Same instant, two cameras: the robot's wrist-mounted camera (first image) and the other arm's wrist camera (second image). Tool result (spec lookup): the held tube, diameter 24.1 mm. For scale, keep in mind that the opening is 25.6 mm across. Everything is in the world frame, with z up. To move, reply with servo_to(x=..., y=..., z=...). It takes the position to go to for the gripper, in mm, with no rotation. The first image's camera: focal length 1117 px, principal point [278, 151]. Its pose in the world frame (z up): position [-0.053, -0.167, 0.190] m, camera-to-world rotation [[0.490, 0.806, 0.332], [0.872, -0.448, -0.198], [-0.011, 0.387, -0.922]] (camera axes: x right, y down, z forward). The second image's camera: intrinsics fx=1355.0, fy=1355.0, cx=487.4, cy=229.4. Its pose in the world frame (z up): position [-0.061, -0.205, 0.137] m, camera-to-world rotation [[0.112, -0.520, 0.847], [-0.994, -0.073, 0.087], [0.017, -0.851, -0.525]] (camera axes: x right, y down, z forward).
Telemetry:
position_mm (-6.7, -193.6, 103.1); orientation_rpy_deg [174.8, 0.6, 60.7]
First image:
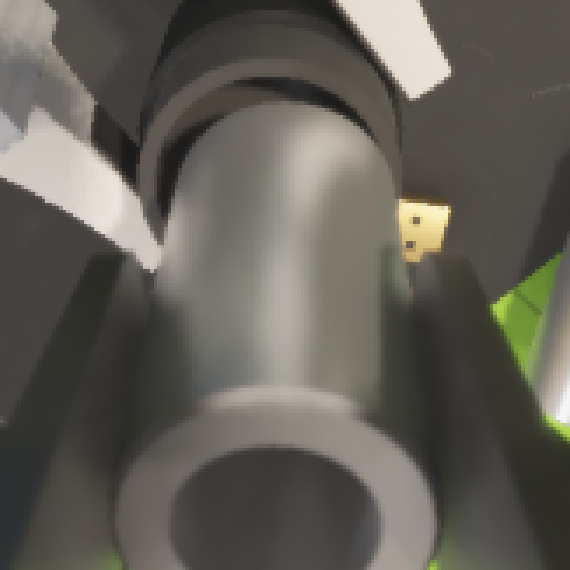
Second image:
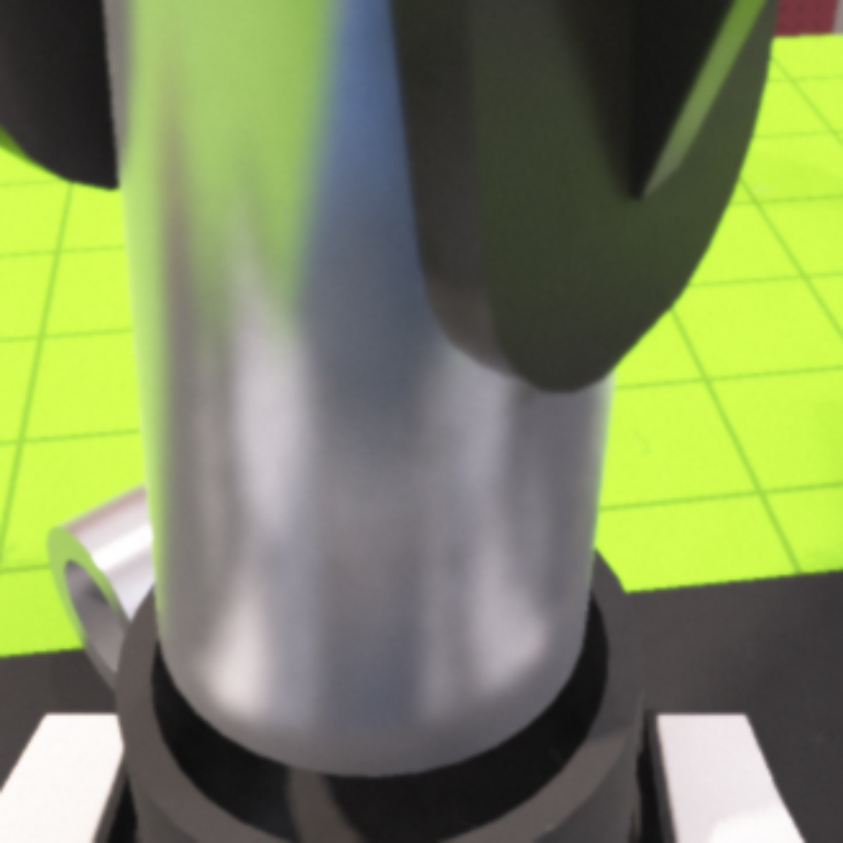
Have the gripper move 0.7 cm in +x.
servo_to(x=0.3, y=-193.6, z=103.1)

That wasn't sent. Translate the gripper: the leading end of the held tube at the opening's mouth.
servo_to(x=-8.7, y=-194.4, z=101.6)
